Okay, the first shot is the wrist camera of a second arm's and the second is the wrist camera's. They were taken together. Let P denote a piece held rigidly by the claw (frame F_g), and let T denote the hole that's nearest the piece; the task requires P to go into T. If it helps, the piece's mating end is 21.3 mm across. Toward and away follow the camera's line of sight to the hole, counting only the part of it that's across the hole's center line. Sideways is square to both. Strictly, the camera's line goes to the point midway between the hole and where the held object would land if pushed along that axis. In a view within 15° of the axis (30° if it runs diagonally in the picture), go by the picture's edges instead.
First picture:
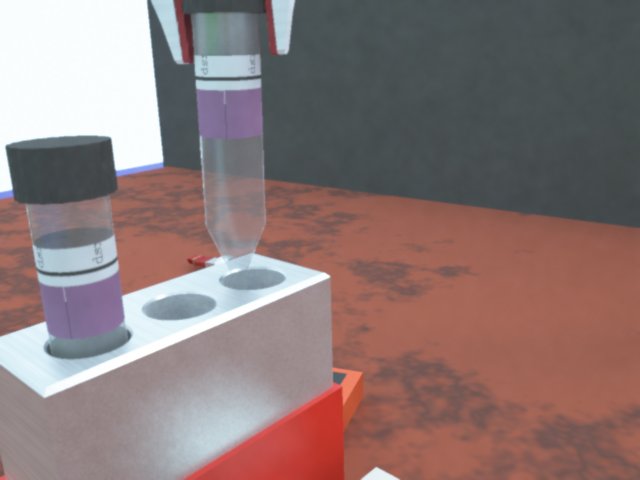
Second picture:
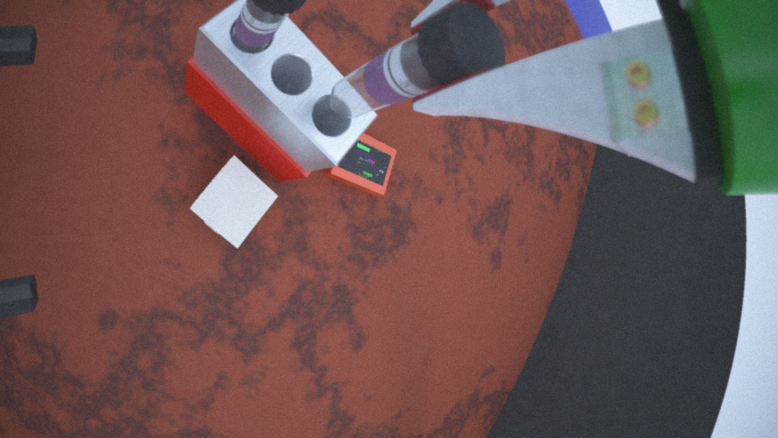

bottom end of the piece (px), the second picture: (334, 105)
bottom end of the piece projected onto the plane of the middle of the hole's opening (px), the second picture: (333, 106)
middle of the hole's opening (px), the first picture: (253, 277)
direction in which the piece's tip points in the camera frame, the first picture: [0.01, 0.95, 0.32]

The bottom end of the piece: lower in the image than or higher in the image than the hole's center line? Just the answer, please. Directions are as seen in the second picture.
higher

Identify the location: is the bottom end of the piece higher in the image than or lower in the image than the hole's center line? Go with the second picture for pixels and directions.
higher
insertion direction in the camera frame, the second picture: [-0.59, -0.06, 0.81]
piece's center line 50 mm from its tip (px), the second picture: (383, 81)
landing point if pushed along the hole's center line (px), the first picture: (238, 277)

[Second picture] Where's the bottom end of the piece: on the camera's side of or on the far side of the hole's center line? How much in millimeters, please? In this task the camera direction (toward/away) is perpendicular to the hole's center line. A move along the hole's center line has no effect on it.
far side, 3 mm
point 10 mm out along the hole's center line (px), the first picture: (251, 251)
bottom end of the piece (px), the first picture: (238, 273)
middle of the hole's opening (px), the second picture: (332, 115)
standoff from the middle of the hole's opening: 1 mm

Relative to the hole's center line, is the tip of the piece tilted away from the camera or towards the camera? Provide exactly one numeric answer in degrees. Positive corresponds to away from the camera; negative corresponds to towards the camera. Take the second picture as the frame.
+3

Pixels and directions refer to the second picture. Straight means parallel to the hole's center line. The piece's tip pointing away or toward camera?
away
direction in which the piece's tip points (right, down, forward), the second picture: [-0.55, -0.09, 0.83]
